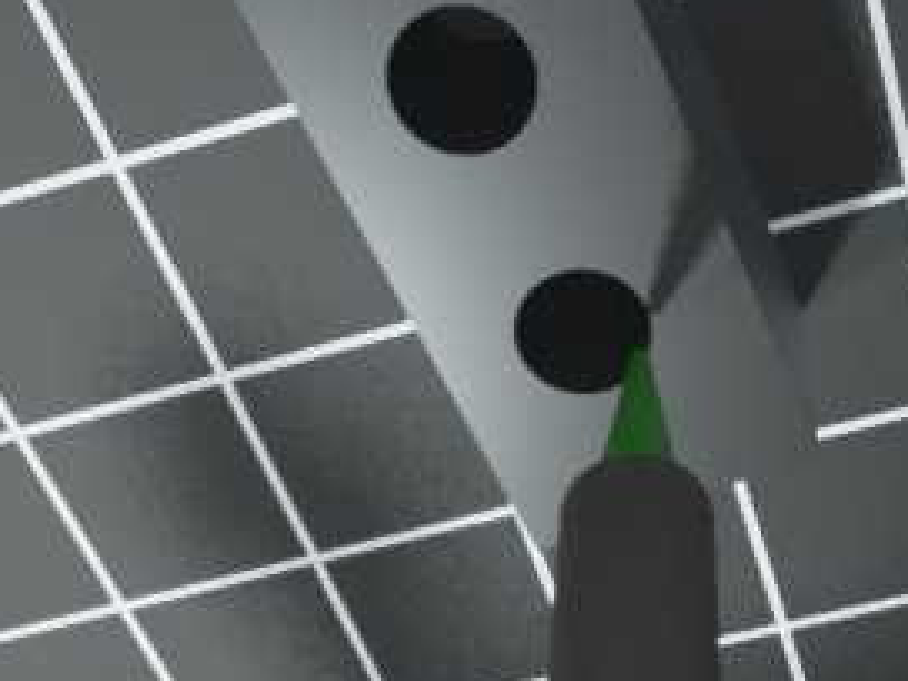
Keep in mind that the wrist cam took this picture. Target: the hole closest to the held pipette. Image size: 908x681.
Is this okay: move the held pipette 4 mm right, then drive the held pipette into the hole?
No. That move goes the wrong way. Swing the held pipette's tail end 2° away from the camera, pivoting on its tip. Move the held pipette 4 mm left. Then slide it straight in.

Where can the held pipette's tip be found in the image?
(640, 357)

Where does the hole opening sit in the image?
(583, 333)

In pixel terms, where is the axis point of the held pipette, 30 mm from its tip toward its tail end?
(634, 620)

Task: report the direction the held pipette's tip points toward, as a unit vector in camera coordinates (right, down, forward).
[0.02, -0.65, 0.76]

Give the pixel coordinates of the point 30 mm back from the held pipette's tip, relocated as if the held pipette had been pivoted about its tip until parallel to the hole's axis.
(636, 637)
